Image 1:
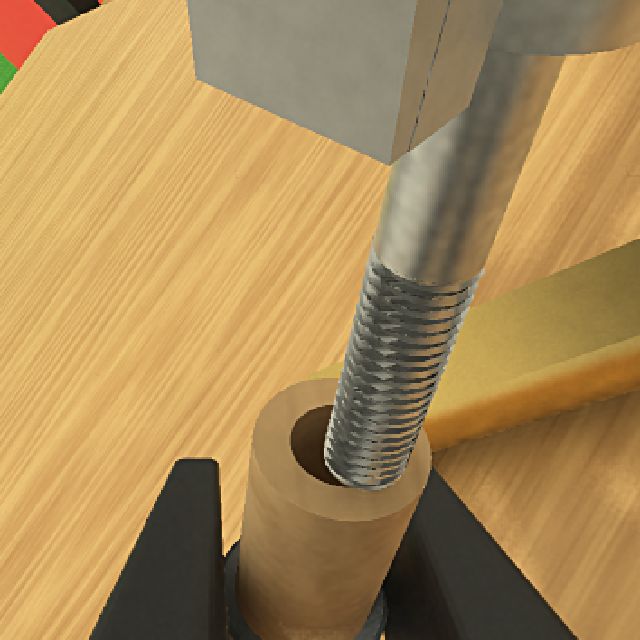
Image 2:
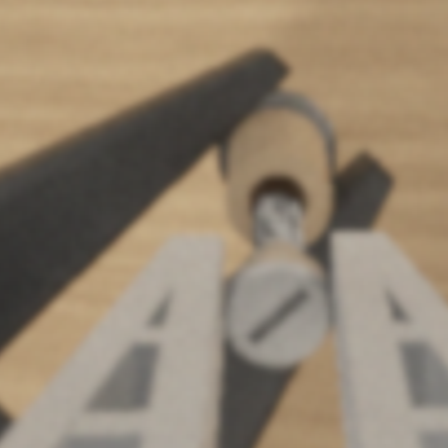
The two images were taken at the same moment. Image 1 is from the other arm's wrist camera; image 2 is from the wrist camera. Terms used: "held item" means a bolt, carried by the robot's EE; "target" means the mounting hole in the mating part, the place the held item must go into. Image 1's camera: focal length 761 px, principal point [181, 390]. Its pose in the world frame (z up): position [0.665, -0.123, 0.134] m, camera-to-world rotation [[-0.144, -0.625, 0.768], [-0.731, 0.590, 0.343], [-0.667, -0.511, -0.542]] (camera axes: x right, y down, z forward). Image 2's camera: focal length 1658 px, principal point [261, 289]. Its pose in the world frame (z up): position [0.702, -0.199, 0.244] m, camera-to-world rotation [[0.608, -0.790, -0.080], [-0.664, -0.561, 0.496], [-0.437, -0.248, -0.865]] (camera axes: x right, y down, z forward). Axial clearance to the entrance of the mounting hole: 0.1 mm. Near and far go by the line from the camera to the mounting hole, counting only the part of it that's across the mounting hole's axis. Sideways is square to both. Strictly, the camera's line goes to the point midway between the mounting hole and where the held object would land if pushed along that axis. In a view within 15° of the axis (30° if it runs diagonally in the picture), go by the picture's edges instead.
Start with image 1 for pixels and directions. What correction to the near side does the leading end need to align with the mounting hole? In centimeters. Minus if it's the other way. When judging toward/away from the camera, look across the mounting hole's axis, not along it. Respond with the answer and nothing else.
-0.07
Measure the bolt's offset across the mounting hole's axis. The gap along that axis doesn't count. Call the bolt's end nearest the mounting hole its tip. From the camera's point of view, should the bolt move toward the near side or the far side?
Toward the far side.
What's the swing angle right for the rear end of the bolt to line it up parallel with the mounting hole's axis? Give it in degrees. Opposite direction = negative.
0
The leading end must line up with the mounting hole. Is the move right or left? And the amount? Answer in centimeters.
0.15 cm left
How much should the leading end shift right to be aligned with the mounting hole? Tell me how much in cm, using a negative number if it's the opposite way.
-0.15
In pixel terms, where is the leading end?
[363, 458]
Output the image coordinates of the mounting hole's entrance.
[341, 444]
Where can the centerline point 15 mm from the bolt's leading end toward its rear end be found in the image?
[424, 262]
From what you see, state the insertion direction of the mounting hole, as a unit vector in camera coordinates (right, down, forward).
[0.00, 0.65, 0.76]
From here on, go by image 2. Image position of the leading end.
[277, 218]
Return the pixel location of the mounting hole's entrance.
[277, 202]
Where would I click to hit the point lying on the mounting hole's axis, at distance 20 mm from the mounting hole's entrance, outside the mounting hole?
[278, 260]
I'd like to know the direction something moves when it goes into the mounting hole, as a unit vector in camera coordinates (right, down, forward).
[0.01, -0.32, 0.95]
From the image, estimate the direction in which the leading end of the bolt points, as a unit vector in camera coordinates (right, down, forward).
[0.01, -0.32, 0.95]
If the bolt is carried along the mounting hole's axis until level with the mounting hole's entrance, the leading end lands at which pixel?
[277, 217]
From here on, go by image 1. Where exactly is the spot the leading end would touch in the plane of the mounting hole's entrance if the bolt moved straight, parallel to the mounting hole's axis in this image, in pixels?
[363, 459]
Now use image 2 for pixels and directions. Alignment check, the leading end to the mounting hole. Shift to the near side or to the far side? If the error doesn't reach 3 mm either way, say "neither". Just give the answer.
neither
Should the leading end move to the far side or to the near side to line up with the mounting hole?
near side
